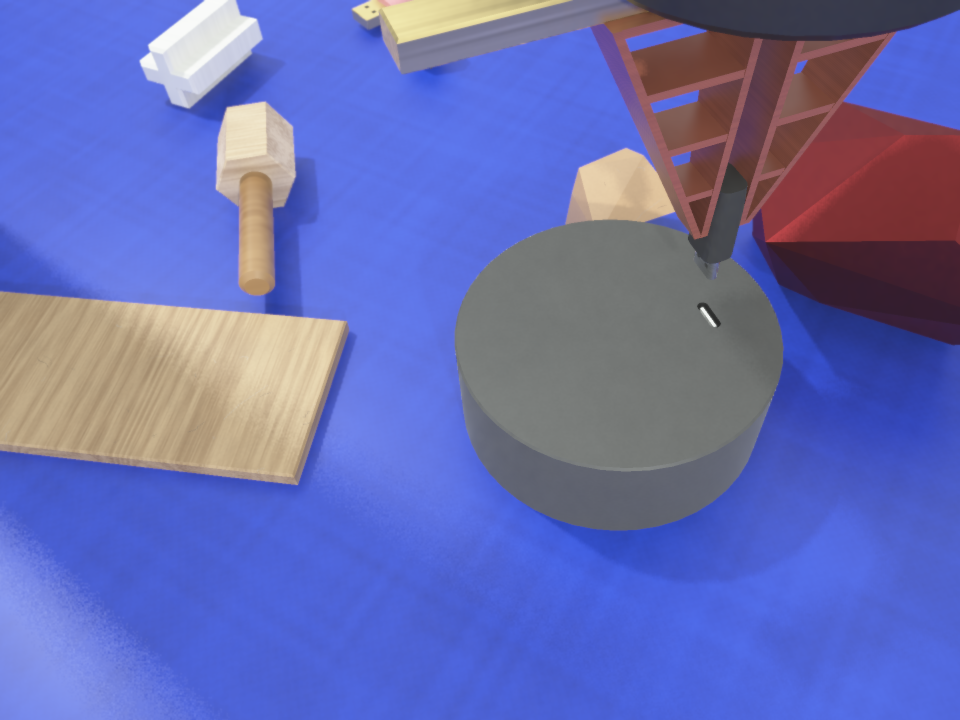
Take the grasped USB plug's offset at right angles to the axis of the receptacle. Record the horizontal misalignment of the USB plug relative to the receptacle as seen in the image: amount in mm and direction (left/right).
3.4 mm left

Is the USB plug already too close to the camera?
No

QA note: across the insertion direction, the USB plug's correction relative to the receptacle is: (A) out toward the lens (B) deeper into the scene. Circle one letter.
A

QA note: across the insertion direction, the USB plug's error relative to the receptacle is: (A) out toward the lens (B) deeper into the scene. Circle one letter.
B
